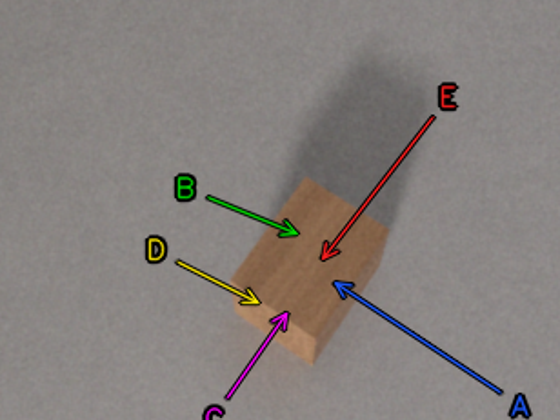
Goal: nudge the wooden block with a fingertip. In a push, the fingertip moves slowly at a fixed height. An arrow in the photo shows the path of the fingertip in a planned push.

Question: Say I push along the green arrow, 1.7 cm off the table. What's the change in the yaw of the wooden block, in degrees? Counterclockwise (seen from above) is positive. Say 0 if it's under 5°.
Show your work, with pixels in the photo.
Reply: The push goes from (208, 197) to (296, 233).
In the photo, it goes mostly right.
The center of mass is at (309, 272).
The push's line passes above the center of mass.
Pushing right, above the center of mass, turns it clockwise.
Answer: -33
